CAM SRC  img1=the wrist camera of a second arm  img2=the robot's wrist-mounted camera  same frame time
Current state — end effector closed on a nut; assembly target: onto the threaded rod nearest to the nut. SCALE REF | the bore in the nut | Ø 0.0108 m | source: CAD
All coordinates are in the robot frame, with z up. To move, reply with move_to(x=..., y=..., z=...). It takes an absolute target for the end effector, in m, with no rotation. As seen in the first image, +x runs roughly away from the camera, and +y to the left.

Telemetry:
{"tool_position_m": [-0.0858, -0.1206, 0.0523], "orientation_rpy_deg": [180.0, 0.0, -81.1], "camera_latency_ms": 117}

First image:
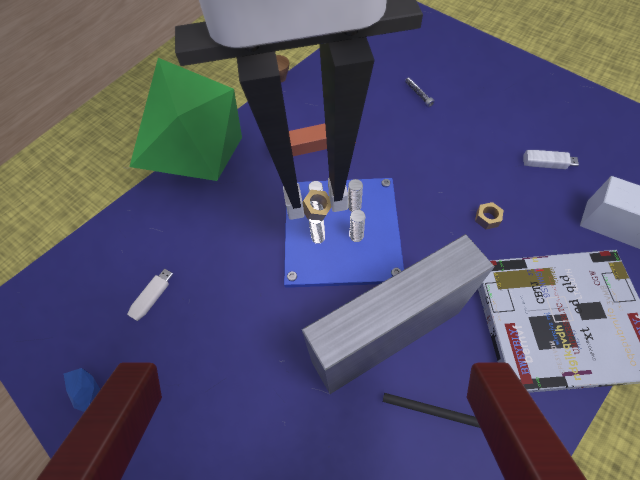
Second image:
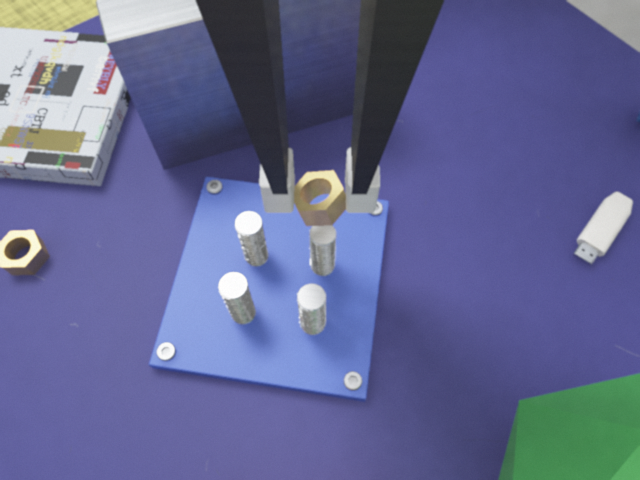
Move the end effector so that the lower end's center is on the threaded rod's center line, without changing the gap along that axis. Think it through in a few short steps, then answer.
Now at [-0.0858, -0.1206, 0.0523]
Move by [0.0023, 0.0002, 0.0000]
x: -0.0858 + 0.0023 = -0.0835
y: -0.1206 + 0.0002 = -0.1204
z: 0.0523 + 0.0000 = 0.0523
Final answer: move_to(x=-0.0835, y=-0.1204, z=0.0523)
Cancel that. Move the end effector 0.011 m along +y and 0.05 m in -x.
move_to(x=-0.1358, y=-0.1096, z=0.0523)
